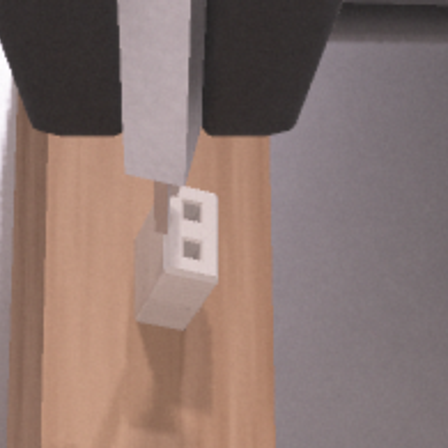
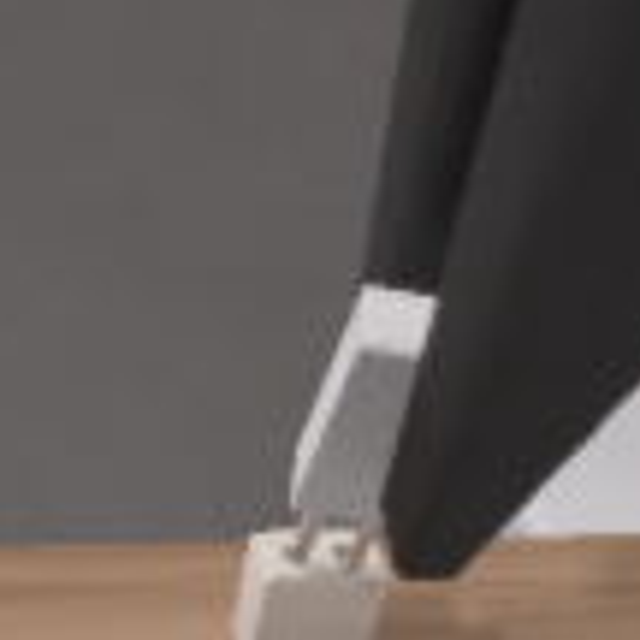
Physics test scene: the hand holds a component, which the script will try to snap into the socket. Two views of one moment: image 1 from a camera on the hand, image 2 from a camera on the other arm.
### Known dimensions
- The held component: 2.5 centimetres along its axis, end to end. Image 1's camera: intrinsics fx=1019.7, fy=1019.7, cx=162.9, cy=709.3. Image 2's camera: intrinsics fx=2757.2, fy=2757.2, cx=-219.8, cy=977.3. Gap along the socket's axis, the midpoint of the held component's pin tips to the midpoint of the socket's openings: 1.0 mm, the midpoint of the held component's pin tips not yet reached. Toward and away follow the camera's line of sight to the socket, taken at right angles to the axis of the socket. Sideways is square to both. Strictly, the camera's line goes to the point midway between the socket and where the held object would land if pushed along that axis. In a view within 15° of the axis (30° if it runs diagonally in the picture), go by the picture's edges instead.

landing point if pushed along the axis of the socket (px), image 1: [163, 216]
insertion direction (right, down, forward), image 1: [-0.34, 0.17, 0.93]
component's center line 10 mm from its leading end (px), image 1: [168, 116]
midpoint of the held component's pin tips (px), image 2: [324, 562]
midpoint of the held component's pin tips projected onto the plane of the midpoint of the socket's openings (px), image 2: [321, 574]
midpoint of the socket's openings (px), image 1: [192, 229]
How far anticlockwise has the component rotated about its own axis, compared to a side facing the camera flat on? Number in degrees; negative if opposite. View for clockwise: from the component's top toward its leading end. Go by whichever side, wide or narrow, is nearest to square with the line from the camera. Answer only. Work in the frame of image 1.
-13.5
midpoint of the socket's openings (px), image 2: [320, 549]
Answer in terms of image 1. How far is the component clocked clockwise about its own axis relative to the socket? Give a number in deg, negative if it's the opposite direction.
13.9
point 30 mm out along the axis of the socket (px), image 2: [417, 139]
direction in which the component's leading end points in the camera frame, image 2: [-0.07, 0.40, 0.91]
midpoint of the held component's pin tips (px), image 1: [167, 208]
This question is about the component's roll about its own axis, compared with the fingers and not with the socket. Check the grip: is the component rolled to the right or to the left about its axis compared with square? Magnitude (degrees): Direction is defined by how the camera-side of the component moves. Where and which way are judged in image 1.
13.9° left
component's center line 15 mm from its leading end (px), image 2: [385, 428]
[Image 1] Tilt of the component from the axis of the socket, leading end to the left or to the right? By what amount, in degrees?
17.8° right
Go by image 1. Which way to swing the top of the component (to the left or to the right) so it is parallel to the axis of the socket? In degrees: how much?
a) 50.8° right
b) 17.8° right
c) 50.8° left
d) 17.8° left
b
